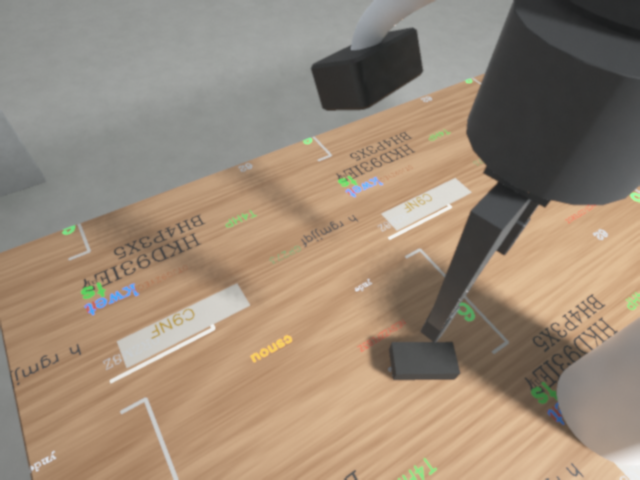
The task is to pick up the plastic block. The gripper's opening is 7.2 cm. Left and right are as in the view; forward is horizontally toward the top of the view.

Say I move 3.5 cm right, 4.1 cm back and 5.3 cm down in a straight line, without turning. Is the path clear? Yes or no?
Yes
